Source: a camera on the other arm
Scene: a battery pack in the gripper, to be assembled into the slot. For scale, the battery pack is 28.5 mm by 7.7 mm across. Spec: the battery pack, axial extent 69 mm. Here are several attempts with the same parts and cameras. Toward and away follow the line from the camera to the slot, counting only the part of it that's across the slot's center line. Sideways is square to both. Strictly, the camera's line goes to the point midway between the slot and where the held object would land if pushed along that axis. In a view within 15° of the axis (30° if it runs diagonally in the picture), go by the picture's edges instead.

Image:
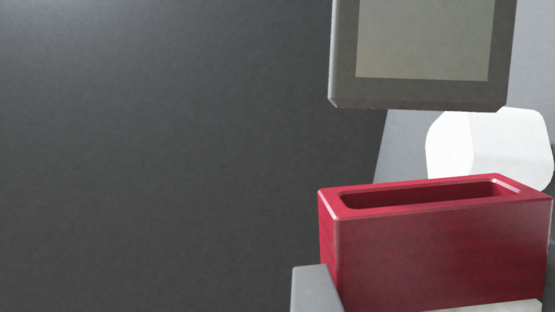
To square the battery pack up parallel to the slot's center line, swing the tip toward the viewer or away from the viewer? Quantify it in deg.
8° away
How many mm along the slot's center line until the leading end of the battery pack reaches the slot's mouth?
14.4 mm

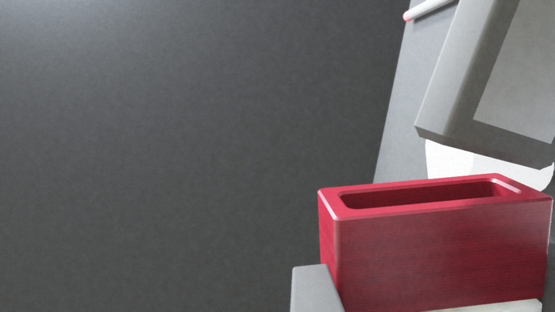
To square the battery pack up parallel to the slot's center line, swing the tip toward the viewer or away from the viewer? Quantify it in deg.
10° away
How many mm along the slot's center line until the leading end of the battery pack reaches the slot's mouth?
6.2 mm

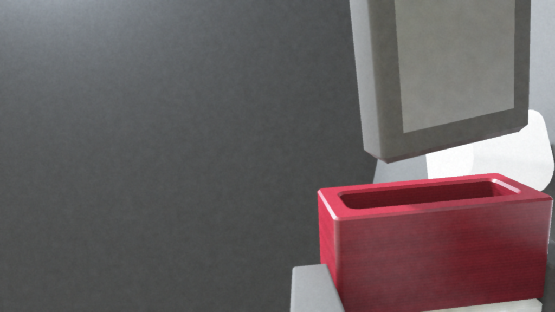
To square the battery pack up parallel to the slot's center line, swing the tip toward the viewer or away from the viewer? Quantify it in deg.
4° toward
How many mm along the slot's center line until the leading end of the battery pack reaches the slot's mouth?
7.8 mm

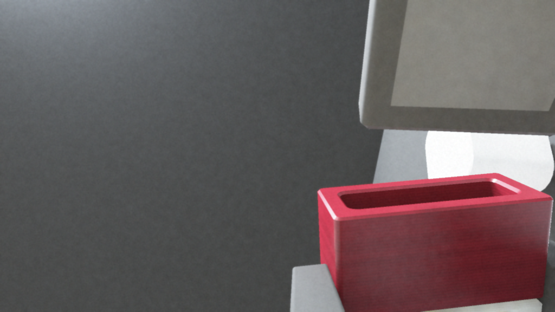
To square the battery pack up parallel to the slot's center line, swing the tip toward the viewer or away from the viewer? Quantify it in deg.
22° toward
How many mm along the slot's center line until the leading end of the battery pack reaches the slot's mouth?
13.0 mm

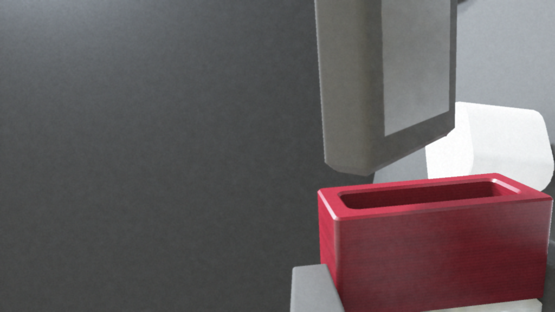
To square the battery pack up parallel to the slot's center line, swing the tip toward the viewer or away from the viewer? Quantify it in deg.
1° toward
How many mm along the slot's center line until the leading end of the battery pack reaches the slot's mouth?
8.9 mm

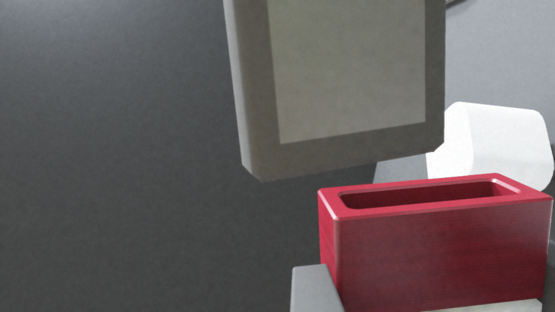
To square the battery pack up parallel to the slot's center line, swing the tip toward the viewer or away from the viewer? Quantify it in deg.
1° toward
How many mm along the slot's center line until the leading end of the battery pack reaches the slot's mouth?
9.5 mm

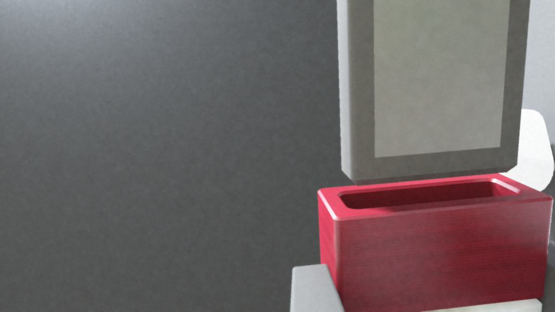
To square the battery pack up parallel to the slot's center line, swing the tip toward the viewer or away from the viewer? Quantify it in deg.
0°
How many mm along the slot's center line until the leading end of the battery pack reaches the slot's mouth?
3.1 mm

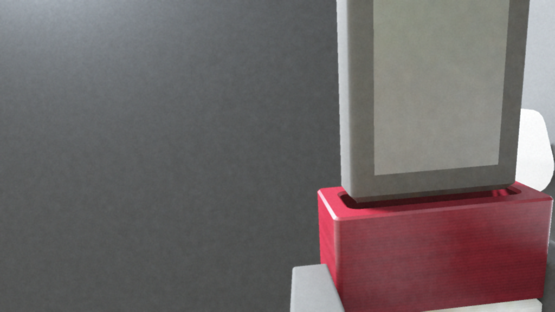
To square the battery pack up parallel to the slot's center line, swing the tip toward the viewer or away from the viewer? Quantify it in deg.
0°
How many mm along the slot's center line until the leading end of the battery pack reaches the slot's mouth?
0.2 mm
